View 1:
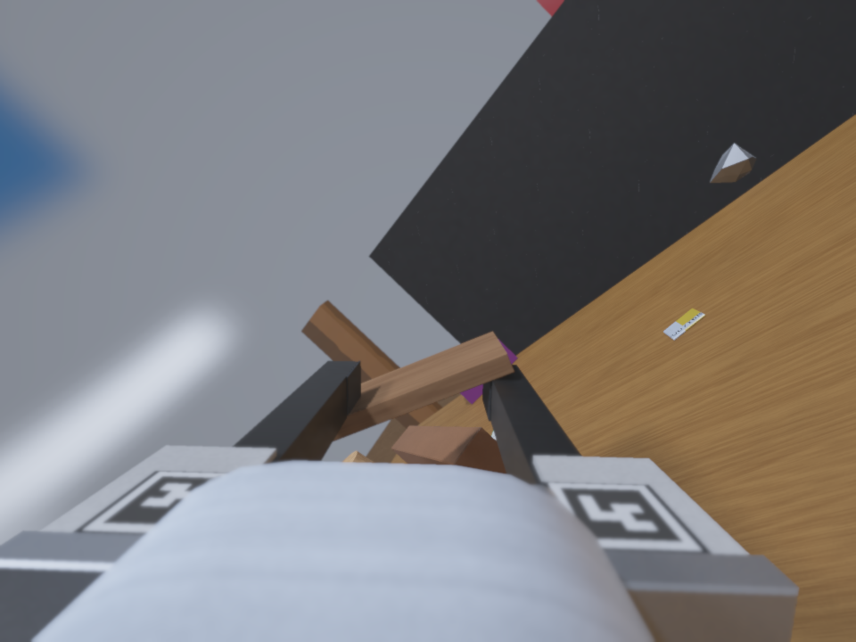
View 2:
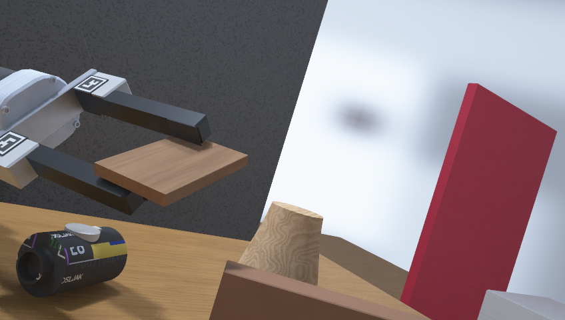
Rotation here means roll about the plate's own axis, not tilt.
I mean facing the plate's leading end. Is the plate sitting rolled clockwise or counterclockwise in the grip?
clockwise
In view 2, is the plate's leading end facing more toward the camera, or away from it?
toward
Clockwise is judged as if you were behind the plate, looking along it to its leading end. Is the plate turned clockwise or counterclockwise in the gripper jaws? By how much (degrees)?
23.4 degrees counterclockwise
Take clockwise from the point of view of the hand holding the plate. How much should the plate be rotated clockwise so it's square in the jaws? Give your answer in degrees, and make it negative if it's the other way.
23.4
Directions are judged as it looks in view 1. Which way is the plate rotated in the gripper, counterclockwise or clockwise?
counterclockwise
